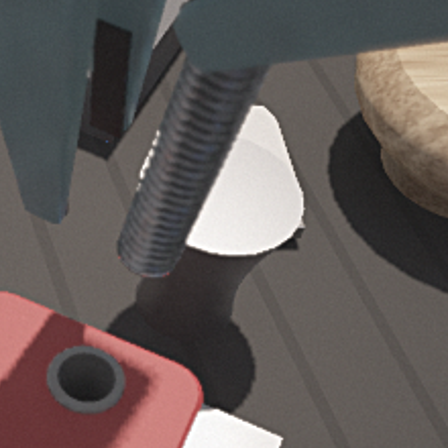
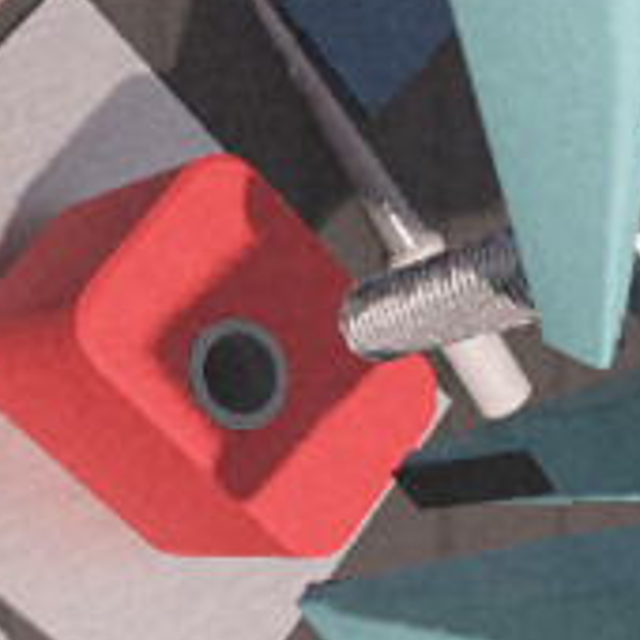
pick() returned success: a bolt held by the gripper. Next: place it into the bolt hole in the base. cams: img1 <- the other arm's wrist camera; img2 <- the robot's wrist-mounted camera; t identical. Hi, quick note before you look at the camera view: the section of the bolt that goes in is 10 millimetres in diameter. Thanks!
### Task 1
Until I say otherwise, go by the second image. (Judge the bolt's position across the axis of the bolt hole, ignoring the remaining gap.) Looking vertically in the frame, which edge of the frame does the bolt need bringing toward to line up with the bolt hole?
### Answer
The bottom edge

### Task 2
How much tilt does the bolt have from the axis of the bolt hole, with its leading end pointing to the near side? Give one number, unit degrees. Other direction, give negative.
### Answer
-3

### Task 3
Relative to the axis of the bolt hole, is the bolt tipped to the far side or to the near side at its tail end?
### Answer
Near side

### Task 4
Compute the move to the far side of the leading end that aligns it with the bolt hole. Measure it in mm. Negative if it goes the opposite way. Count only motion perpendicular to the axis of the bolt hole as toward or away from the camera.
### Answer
+3.4

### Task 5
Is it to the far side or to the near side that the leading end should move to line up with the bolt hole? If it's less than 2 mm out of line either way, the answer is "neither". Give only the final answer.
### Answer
Far side

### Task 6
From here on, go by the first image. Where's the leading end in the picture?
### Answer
(146, 253)

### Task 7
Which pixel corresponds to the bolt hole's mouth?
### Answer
(86, 377)

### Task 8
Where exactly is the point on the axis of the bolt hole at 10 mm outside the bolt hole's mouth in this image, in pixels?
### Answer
(93, 347)

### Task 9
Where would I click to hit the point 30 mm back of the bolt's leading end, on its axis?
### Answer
(208, 107)

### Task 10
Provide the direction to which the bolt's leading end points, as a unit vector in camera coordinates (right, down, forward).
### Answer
[-0.18, 0.51, 0.84]

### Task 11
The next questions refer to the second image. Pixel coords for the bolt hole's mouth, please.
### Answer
(240, 373)

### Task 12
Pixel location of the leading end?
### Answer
(375, 321)

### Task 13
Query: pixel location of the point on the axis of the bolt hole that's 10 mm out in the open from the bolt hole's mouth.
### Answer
(278, 367)

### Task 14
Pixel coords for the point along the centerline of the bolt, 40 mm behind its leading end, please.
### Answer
(581, 253)

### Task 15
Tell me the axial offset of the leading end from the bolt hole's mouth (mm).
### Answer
38.9 mm

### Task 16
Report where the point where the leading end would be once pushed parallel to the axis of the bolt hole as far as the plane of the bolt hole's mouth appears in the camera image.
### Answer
(213, 350)

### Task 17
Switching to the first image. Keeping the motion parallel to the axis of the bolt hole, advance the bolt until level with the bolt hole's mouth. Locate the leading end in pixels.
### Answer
(111, 385)

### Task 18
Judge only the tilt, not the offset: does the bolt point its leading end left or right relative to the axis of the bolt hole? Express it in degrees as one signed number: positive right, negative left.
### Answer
-5

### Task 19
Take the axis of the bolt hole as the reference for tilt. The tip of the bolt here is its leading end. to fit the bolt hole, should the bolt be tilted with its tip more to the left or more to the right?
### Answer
right

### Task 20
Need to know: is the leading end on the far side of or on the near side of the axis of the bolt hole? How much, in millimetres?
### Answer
Near side, 0.5 mm
